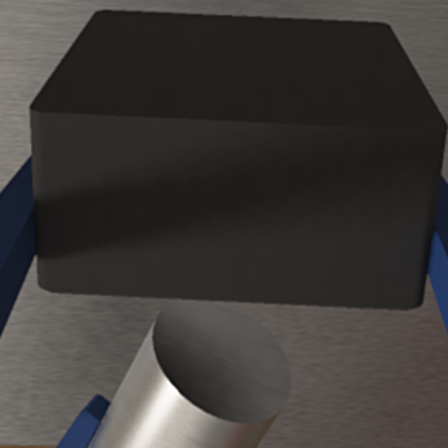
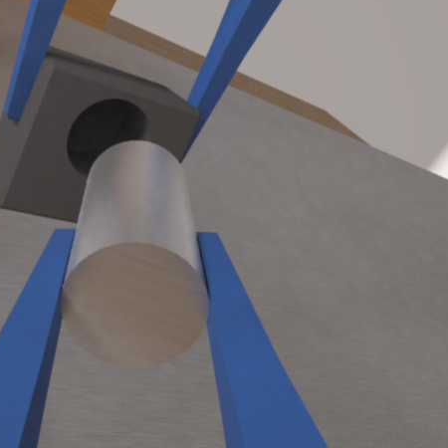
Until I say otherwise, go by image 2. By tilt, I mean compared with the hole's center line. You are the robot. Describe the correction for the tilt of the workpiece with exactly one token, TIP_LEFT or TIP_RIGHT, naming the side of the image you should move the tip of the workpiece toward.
TIP_LEFT
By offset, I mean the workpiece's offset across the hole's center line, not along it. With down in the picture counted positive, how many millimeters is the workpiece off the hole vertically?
3.5 mm
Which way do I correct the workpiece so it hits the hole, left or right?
right
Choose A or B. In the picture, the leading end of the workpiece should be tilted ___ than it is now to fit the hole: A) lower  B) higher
B
